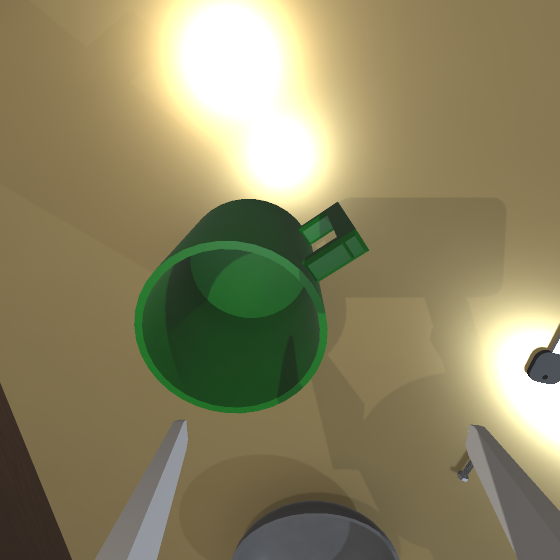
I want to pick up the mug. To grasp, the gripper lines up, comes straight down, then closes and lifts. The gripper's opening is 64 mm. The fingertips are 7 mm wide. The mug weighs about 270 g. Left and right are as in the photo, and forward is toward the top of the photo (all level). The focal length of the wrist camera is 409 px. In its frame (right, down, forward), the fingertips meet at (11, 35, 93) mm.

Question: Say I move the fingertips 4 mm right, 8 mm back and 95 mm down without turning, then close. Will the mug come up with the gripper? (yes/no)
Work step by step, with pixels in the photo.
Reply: Open fingertips: (244, 297) and (385, 299)
Their height above the table: 93 mm
Way in: clear.
The fingers overlap it by 8 mm from their tips.
Width at the pads: 6 mm
Once gripped, the pads press on it head-on.
Weight: about 270 g
Center of mass: (252, 280), 35 mm horizontally from the middle of where it's gripped
The pads can hold that.
Answer: yes
